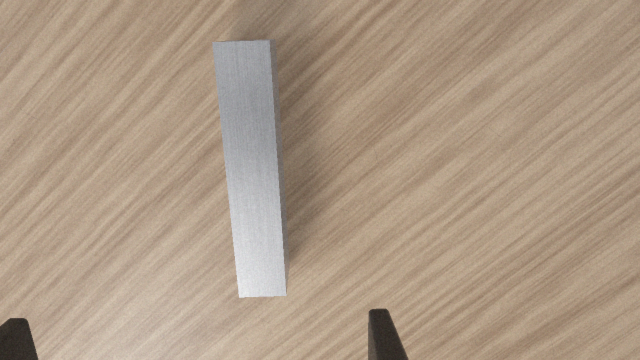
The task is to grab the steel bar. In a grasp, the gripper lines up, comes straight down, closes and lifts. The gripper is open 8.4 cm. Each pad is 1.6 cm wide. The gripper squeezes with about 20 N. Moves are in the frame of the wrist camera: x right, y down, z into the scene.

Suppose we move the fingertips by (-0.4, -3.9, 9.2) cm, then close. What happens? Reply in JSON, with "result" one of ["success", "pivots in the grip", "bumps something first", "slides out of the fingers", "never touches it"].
{"result": "never touches it"}

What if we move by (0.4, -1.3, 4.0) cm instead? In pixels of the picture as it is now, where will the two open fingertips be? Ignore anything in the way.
(121, 261) and (367, 255)

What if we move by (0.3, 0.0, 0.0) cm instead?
(46, 344) and (379, 335)

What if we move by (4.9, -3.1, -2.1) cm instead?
(208, 229) and (617, 218)

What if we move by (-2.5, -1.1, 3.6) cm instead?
(28, 271) and (282, 265)
